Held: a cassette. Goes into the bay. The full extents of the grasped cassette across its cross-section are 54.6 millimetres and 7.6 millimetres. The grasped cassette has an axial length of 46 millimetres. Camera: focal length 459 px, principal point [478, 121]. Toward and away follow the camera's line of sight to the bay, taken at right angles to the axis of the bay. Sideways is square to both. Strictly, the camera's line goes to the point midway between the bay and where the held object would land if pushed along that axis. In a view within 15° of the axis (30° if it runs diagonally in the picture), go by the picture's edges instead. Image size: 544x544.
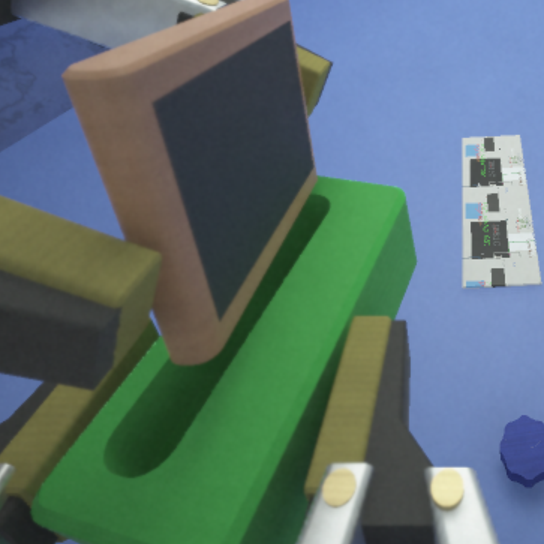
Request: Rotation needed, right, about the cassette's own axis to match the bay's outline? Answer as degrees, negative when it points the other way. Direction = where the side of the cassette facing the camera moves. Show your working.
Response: Across its leading end, its midline runs from [247, 247] to [278, 247]
Matched to the bay, that would run from [249, 244] to [276, 249]
So it's rolled about 14° right
Answer: -14
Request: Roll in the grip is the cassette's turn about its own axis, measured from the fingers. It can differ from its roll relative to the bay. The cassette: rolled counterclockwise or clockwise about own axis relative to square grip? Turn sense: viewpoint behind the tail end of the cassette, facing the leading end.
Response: counterclockwise
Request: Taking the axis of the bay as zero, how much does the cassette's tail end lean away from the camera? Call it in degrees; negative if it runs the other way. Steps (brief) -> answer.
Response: If it were straight, the cassette would be seen about 46° from end-on
It's seen about 54° from end-on
Its tail end leans 54 - 46 = 8° away from the camera, so its leading end points toward the camera
Answer: +8
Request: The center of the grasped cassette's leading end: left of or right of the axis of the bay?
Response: right
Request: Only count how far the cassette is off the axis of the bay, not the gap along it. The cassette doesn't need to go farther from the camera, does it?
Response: No, it doesn't.
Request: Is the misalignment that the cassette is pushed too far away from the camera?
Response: Yes
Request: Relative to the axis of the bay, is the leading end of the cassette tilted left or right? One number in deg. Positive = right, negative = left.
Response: -9
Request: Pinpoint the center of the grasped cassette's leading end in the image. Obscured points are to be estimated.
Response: [263, 247]
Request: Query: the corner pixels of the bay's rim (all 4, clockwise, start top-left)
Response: [294, 191], [337, 198], [152, 485], [87, 464]
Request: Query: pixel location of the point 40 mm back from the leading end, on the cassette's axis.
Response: [218, 56]
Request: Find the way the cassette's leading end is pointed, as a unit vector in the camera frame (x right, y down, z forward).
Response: [-0.01, 0.91, 0.41]
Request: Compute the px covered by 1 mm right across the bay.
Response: 6.0
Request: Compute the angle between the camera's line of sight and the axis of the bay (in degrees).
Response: 42°
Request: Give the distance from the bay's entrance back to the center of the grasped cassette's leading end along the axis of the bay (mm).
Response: 6.0 mm
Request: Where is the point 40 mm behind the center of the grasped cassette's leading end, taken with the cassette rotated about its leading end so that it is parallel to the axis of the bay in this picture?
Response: [181, 77]
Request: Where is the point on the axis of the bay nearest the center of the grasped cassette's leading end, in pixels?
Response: [231, 281]
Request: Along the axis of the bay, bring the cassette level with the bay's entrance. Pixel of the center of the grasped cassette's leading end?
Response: [271, 265]
